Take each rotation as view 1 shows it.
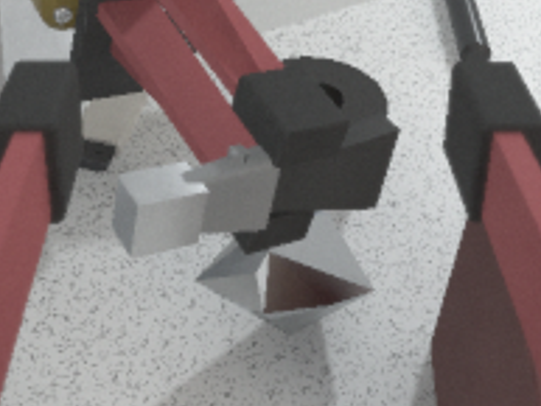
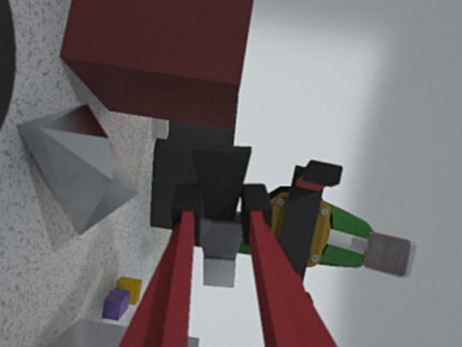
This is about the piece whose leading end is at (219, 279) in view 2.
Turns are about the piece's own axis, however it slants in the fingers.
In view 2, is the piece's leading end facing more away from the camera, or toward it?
Away
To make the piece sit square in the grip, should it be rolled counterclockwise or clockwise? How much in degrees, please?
Clockwise, 6.9°
